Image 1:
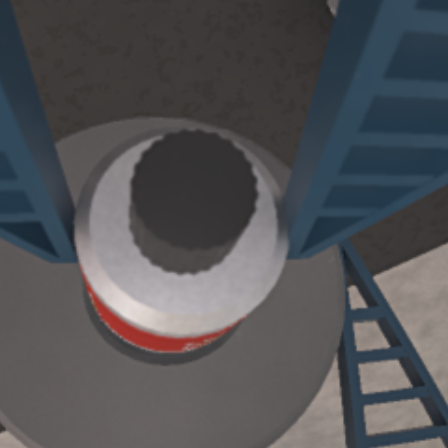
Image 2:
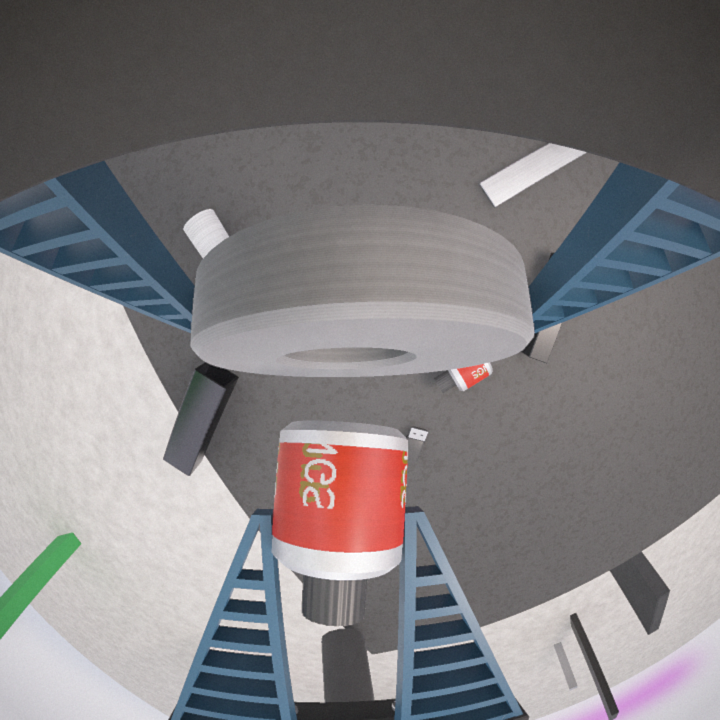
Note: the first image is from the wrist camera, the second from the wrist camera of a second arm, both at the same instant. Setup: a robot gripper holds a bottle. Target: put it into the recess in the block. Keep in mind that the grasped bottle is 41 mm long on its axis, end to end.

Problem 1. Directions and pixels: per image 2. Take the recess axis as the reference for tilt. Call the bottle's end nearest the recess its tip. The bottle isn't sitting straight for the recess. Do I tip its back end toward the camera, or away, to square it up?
Away
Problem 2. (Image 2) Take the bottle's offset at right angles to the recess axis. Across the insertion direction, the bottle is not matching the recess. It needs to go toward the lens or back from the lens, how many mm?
Back from the lens, 3.5 mm.
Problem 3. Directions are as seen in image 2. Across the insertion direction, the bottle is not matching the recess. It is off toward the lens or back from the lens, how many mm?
Toward the lens, 3.5 mm.
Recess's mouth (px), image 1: [166, 282]
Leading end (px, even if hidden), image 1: [168, 271]
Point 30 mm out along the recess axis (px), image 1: [158, 212]
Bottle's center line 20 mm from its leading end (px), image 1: [178, 240]
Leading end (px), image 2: [344, 428]
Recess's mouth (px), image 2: [346, 360]
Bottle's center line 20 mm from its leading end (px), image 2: [338, 522]
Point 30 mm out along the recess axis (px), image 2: [350, 494]
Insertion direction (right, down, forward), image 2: [-0.03, -0.99, 0.15]
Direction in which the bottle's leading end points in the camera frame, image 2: [0.06, -0.95, 0.29]
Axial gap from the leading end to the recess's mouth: 15.0 mm
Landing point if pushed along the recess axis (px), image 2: [342, 358]
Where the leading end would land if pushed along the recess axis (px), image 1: [171, 300]
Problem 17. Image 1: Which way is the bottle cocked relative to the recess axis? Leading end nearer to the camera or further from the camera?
Further
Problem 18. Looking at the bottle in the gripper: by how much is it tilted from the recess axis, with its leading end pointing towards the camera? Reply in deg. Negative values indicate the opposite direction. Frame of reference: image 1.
-8.7
